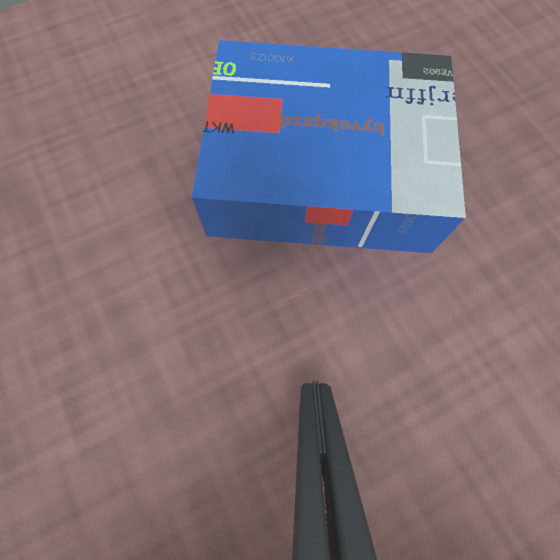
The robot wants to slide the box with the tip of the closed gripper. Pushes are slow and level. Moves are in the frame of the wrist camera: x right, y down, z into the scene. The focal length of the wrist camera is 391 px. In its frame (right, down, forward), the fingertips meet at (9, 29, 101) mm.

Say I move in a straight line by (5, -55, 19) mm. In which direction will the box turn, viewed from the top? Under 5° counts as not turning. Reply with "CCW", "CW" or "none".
none

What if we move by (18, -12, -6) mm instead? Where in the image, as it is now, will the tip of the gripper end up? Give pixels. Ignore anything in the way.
(391, 350)

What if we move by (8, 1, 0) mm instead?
(345, 396)

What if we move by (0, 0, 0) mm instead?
(313, 392)
